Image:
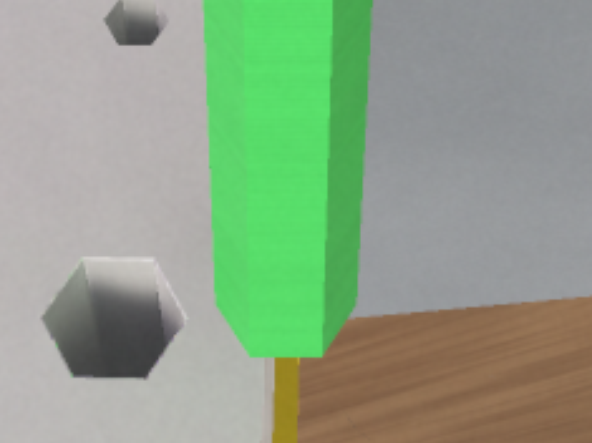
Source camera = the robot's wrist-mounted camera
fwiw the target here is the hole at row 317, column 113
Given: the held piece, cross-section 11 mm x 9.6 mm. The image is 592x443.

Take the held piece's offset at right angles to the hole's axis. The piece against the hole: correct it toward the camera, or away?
away
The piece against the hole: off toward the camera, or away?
toward the camera
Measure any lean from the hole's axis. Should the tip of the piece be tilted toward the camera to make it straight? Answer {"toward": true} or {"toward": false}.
{"toward": false}
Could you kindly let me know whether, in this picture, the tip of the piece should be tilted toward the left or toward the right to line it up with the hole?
The tip should be tilted toward the right.
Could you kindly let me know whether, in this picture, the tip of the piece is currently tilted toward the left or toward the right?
The tip is tilted toward the left.
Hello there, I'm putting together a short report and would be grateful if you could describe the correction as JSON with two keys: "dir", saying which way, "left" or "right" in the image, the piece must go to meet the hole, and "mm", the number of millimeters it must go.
{"dir": "left", "mm": 13.6}
